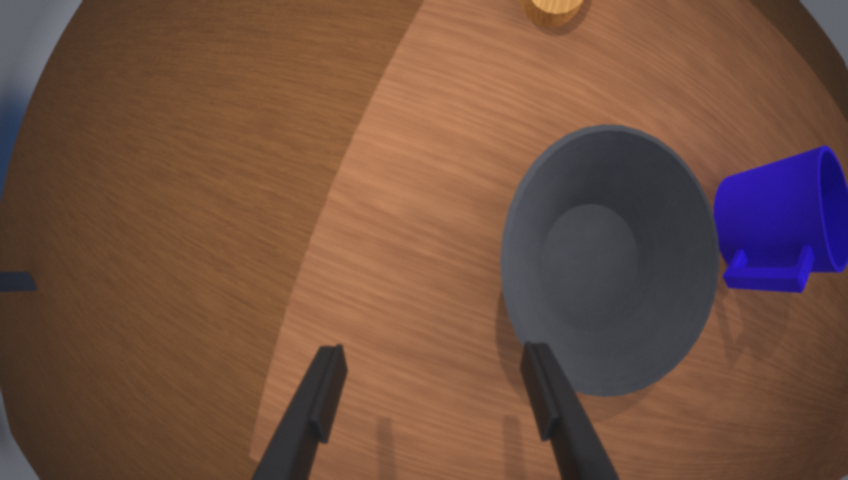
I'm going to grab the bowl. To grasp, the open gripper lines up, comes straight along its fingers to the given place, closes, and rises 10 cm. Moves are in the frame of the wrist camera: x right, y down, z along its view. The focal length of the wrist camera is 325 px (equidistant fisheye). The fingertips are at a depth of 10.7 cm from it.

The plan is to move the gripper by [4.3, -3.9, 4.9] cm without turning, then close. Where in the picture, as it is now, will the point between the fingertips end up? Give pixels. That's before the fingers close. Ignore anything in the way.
[517, 244]

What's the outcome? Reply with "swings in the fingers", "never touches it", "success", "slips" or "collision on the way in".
swings in the fingers
